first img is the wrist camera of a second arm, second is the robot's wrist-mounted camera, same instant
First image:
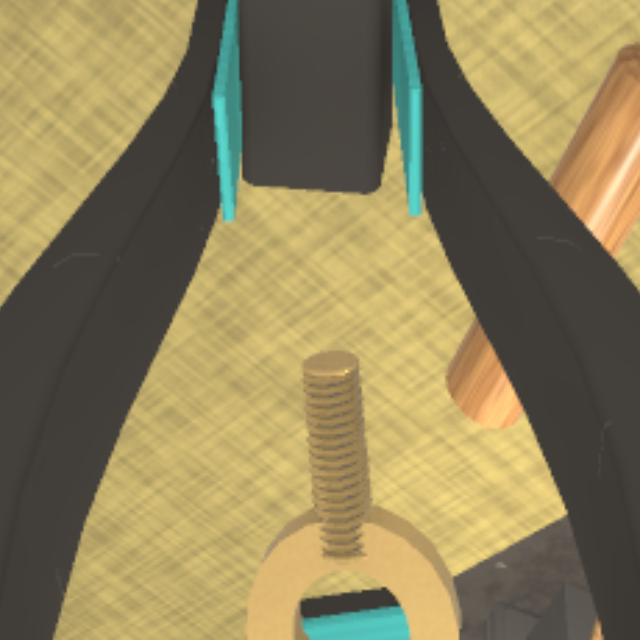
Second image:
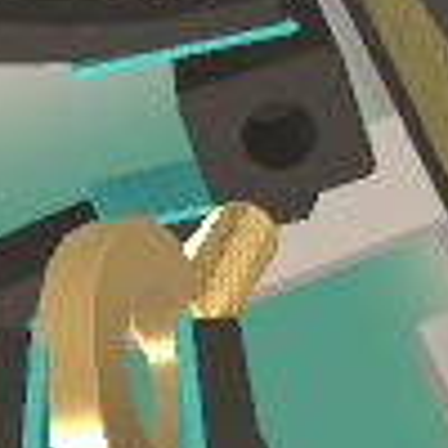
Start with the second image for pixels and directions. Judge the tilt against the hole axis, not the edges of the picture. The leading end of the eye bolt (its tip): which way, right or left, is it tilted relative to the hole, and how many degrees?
Right, 19°
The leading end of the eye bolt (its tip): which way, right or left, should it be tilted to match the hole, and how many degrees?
Left, 19°
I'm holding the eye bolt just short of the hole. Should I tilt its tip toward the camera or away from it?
Toward the camera.
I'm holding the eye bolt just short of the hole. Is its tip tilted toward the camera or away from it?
Away from the camera.
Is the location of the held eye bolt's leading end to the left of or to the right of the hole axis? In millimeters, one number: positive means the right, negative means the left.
-6.6
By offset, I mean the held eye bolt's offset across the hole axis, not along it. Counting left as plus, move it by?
-6.6 mm
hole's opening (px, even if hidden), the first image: (322, 151)
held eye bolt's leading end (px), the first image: (329, 360)
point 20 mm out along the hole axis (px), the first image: (323, 283)
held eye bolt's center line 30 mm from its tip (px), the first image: (351, 600)
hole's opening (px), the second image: (280, 135)
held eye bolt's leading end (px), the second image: (242, 235)
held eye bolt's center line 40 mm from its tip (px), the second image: (112, 421)
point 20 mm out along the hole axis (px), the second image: (299, 204)
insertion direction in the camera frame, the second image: [-0.05, -0.36, 0.93]
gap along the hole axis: 27.1 mm
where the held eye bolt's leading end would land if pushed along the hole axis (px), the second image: (223, 138)
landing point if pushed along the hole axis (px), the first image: (329, 177)
